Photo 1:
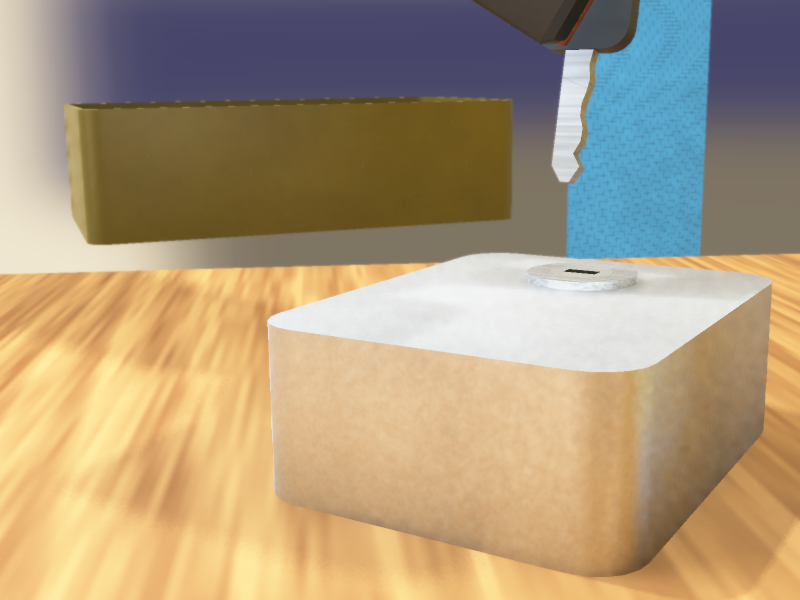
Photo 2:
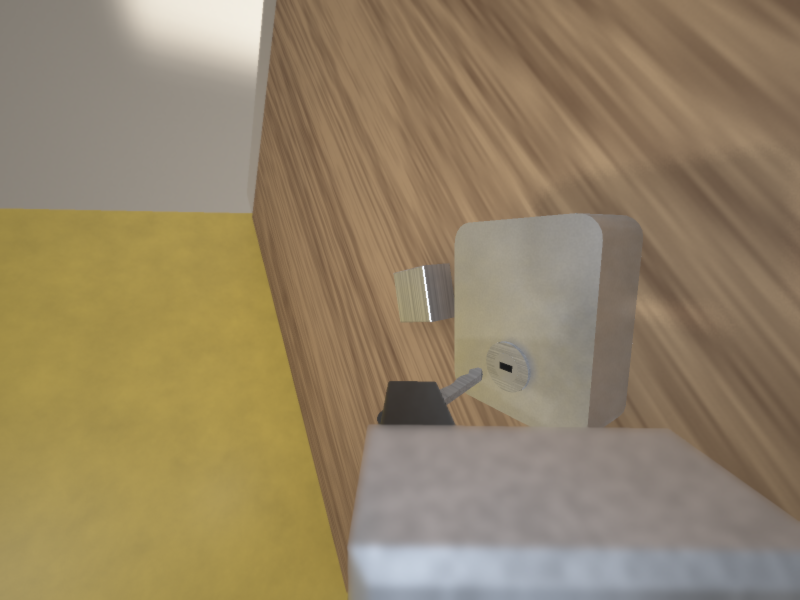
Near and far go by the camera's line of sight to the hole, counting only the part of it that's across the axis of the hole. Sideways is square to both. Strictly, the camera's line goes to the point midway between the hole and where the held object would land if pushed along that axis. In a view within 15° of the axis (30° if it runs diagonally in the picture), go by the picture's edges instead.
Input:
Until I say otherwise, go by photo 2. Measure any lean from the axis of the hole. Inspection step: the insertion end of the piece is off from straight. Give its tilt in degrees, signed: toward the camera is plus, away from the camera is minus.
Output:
8°
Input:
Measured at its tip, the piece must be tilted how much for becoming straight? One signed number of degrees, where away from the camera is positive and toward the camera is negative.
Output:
+8°
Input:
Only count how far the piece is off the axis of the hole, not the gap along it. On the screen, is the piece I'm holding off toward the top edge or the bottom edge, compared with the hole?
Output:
top
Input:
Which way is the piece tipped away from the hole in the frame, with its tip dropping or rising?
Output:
rising
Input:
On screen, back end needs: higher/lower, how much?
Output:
Higher, 12°
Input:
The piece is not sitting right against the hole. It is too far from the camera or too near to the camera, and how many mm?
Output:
Too near to the camera, by 4 mm.
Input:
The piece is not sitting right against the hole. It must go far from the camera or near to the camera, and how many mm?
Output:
Far from the camera, by 4 mm.
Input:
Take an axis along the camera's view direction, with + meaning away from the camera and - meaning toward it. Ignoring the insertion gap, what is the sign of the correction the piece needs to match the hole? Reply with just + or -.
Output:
+
